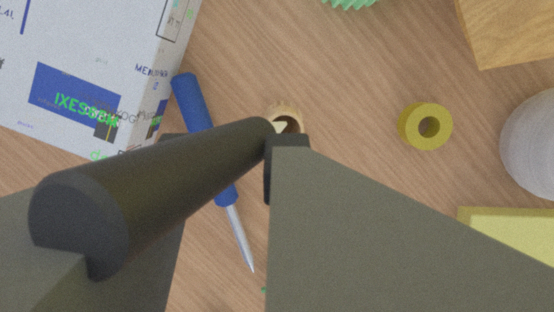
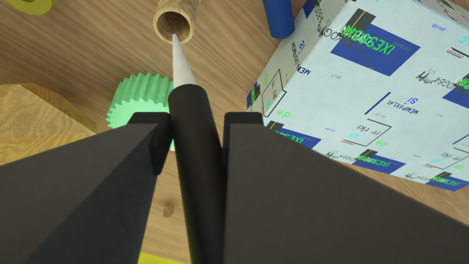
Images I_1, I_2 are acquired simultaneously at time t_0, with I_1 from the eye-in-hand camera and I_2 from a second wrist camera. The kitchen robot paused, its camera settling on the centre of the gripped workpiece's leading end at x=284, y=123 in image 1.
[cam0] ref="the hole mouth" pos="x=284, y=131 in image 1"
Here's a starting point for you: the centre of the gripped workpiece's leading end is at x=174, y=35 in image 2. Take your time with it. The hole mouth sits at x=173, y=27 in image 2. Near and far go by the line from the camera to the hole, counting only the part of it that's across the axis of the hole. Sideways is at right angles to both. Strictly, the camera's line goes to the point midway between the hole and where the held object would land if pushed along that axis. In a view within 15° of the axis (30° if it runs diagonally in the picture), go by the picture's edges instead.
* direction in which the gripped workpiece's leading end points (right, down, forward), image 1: [0.25, -0.21, 0.95]

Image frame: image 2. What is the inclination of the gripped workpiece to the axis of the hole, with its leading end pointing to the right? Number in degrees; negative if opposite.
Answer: -13
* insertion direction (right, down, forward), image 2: [0.00, -0.77, 0.64]
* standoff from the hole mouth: 1 mm

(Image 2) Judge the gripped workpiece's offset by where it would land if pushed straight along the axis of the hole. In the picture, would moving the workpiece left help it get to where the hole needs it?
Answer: Yes
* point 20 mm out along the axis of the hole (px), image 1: x=286, y=140
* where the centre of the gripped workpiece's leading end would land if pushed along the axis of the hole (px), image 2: x=174, y=34
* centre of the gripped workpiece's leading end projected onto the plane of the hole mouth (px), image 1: x=284, y=123

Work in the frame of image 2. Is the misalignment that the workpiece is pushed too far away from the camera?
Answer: Yes

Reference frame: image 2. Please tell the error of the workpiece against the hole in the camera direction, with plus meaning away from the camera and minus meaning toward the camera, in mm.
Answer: +3 mm
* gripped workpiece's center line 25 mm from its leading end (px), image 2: x=183, y=78
